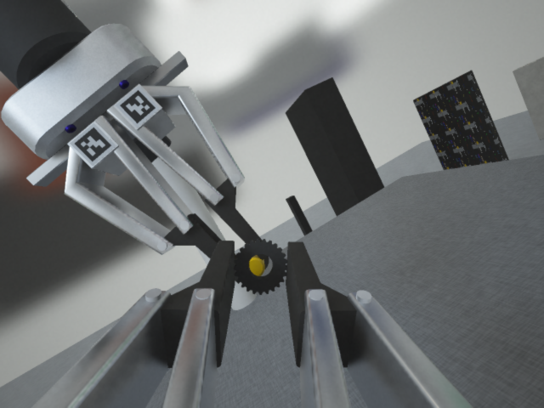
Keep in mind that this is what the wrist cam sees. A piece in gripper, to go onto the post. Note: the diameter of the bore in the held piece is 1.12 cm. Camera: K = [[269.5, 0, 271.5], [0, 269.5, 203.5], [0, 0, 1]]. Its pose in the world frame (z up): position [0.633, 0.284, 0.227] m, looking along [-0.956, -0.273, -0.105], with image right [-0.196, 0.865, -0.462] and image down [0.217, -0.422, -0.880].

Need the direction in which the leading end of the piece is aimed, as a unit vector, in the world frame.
[-0.92, -0.35, -0.18]
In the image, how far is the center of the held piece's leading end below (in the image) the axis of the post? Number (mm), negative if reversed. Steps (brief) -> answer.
Leading end at [260, 264], post at [254, 268]
Gap along the axis ≈ 10.1 mm
Pushed straight on, it lands at [260, 262]
Its miss has a component of 5.1 px up in the image
Scale that way ≈ 1.97 px/mm
Offset = 5.1 / 1.97 = 2.6 mm
So: -2.6
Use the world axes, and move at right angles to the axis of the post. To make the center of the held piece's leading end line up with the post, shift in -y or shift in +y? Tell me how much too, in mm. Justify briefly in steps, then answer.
Move right ≈ -3.1 mm, along [-0.23, 0.85, -0.47]
Move down in the image ≈ 2.6 mm, along [0.35, -0.38, -0.86]
y: -3.1 × 0.85 + 2.6 × -0.38 = -3.6 mm
So: -y, 3.6 mm
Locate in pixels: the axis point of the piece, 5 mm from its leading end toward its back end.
[260, 265]
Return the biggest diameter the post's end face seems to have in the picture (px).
16 px
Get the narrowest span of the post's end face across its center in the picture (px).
16 px
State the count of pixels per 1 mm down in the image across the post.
2.0
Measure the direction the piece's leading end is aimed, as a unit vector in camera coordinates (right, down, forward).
[-0.04, 0.11, 0.99]
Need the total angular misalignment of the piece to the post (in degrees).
2 degrees
